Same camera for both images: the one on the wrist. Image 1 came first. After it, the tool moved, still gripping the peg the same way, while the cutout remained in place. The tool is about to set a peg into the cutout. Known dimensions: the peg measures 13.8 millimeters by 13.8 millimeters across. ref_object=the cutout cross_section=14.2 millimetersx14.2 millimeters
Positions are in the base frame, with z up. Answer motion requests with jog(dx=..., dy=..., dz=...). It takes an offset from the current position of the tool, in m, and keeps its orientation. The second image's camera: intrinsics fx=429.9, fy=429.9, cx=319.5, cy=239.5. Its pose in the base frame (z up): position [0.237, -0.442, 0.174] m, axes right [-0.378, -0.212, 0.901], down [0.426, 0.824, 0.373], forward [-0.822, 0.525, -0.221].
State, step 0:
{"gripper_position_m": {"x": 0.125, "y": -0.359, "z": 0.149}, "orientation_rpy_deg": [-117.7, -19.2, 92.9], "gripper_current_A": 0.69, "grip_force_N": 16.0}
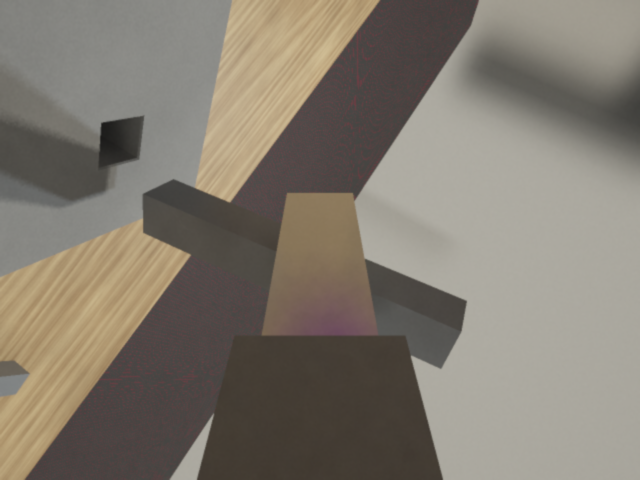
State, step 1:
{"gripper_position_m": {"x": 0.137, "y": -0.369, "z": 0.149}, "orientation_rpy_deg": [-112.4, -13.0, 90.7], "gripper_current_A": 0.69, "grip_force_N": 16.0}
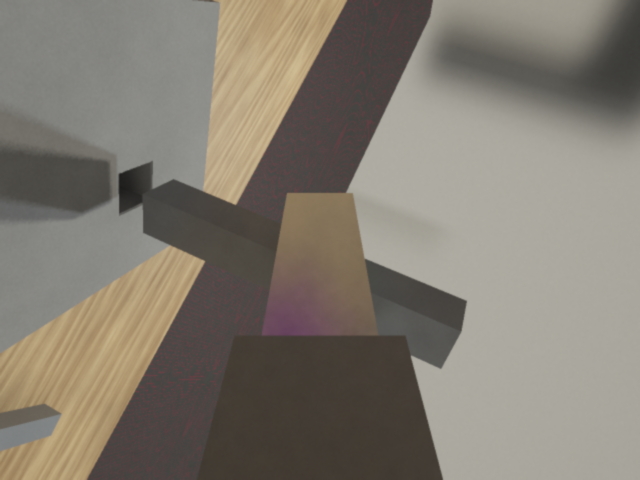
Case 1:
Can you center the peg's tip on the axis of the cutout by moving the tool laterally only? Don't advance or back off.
jog(dx=-0.005, dy=0.000, dz=0.000)

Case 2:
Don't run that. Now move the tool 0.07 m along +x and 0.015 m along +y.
jog(dx=0.070, dy=0.015, dz=0.000)

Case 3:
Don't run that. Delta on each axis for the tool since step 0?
{"x": 0.012, "y": -0.010, "z": 0.000}
